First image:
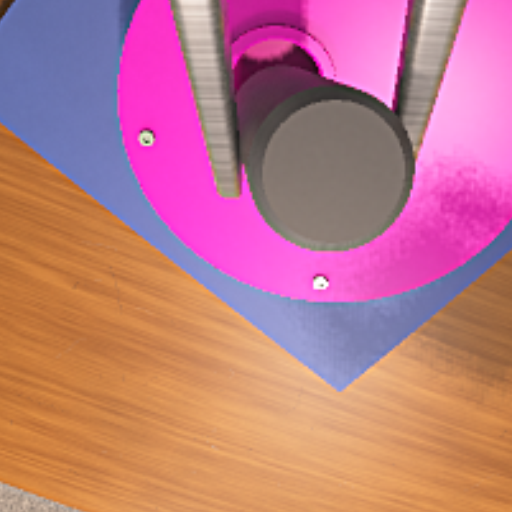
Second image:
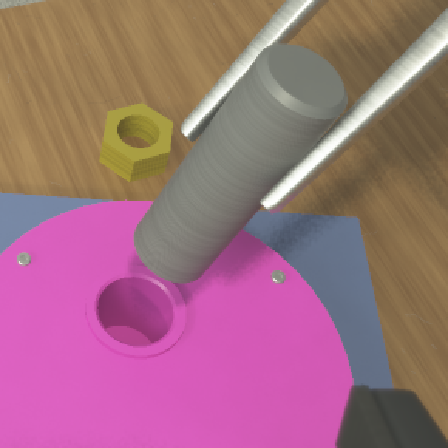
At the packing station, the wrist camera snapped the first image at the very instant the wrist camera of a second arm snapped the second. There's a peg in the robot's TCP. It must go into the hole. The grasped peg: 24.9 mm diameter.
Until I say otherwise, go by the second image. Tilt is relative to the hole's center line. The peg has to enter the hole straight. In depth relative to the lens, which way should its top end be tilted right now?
Toward the lens
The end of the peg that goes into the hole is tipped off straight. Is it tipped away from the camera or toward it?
toward
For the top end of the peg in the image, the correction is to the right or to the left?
left
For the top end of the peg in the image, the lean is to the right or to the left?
right
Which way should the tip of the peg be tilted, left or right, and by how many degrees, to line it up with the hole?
Right, 13 degrees
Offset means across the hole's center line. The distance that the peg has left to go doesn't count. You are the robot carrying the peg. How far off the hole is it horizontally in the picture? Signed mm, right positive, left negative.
+4.6 mm
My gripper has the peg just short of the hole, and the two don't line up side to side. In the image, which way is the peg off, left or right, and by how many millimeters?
Right, 4.6 mm
